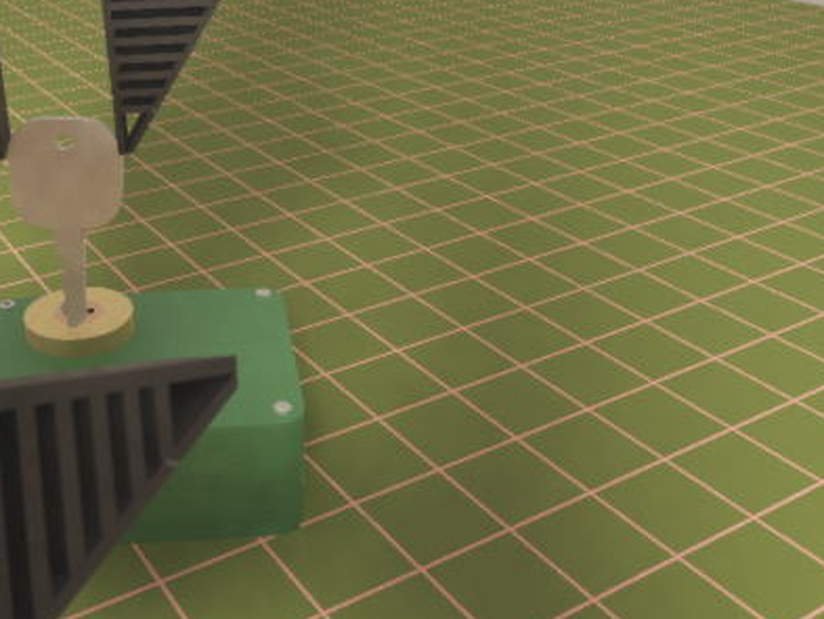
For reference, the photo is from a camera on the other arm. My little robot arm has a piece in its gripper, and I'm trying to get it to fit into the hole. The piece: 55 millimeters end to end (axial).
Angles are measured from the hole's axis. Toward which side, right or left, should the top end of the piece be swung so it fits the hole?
left
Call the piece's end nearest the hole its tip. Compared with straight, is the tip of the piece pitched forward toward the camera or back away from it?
The tip is pitched forward toward the camera.
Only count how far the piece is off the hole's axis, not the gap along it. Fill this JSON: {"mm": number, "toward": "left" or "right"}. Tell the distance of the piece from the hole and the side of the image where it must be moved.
{"mm": 2.0, "toward": "right"}
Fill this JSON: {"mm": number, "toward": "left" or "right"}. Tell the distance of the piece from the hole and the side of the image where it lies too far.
{"mm": 2.0, "toward": "left"}
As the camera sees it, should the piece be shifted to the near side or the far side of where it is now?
the far side
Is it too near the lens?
Yes
